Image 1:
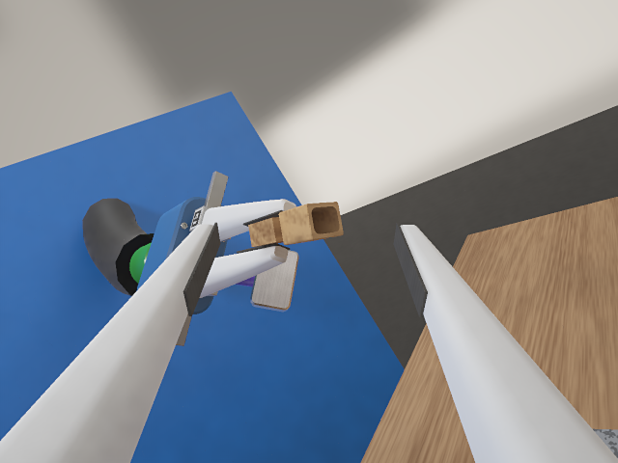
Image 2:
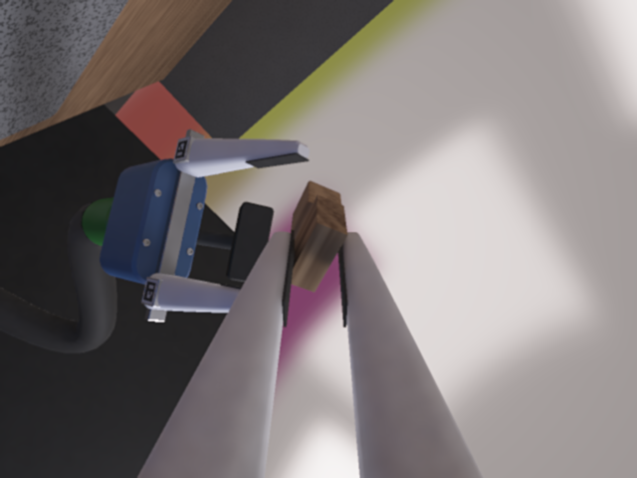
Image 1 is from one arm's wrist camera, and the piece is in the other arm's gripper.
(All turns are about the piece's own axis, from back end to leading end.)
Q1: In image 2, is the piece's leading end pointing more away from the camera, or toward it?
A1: Away
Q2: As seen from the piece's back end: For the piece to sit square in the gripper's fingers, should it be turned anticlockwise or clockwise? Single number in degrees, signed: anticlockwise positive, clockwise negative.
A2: 25
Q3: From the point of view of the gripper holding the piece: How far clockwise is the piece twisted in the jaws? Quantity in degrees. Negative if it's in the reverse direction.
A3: 25
